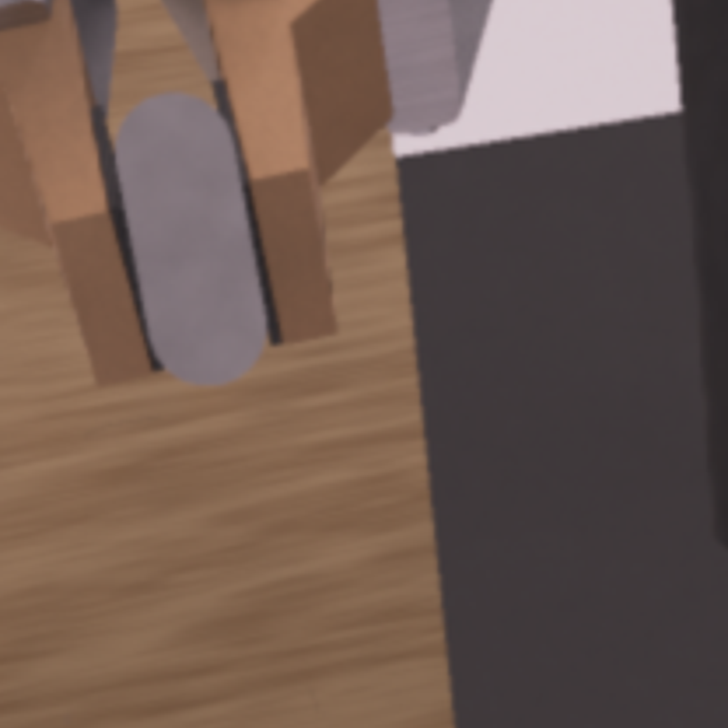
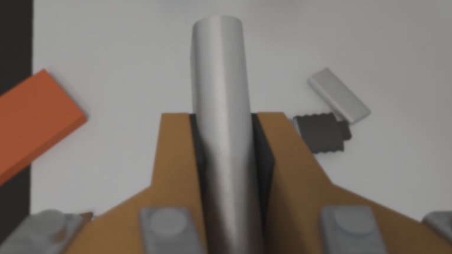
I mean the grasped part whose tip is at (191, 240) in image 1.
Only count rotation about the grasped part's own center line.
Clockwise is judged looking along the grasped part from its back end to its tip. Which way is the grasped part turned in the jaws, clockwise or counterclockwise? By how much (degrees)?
Counterclockwise, 2 degrees
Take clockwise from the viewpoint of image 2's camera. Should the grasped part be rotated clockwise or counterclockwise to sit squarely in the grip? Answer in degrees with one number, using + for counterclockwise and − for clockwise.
-2
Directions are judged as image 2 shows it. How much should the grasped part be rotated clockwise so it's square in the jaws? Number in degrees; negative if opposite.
2
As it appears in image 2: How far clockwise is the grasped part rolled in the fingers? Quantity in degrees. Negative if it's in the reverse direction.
-2
